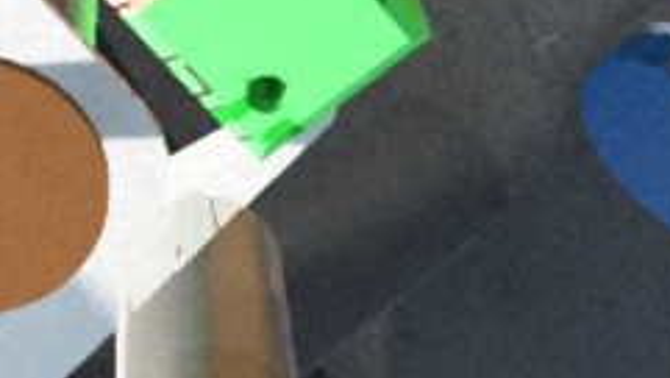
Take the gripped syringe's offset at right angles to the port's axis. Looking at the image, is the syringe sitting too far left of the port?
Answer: Yes
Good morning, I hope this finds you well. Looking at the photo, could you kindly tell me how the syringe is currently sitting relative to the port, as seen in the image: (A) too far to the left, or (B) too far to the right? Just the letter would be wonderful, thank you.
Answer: A
